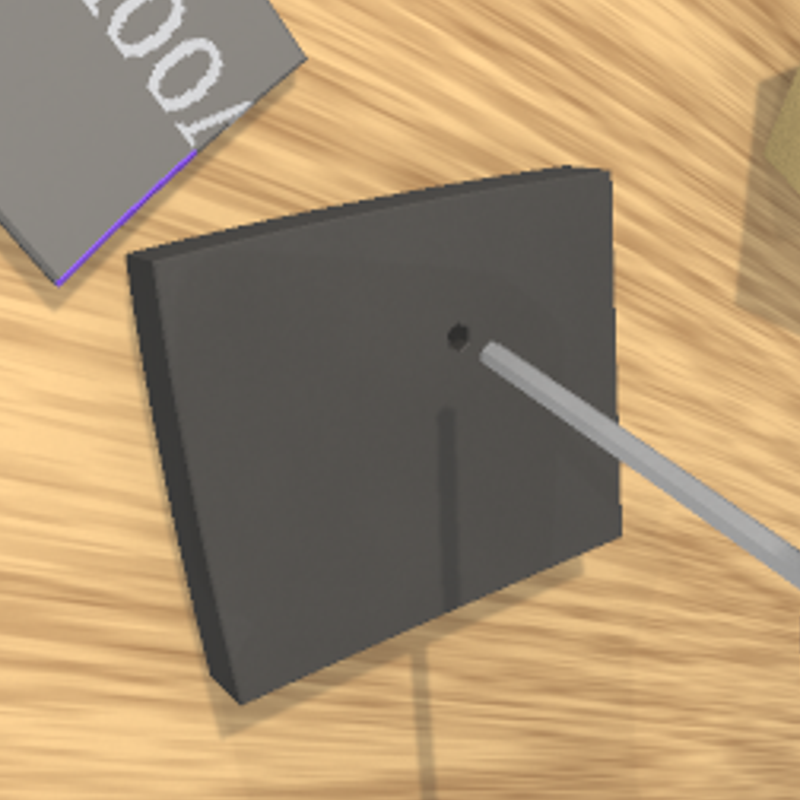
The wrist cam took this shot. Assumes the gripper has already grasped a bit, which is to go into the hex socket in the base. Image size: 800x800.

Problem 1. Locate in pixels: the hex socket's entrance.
[459, 337]
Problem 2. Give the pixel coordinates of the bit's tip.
[490, 352]
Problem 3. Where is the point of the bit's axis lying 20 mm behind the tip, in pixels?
[594, 424]
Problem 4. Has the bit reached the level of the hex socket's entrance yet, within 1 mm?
No
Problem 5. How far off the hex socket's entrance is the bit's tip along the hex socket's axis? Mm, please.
10 mm
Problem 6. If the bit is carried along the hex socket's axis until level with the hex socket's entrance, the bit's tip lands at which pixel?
[442, 338]
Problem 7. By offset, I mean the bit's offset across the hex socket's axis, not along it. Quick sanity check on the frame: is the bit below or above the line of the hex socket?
Below
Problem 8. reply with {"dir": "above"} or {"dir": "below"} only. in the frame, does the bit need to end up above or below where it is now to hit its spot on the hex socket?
{"dir": "above"}
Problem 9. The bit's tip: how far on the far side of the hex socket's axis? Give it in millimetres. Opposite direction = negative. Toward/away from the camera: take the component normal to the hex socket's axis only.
-2
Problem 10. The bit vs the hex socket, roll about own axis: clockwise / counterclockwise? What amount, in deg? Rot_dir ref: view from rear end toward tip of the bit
Can't tell exactly from this view: probably between 28° clockwise and 10° counterclockwise. A closer look or another angle would help.
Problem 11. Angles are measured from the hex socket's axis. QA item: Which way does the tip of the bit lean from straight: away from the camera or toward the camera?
The tip leans 2° toward the camera.
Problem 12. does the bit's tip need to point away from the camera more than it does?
yes
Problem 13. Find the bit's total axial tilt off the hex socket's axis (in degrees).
11
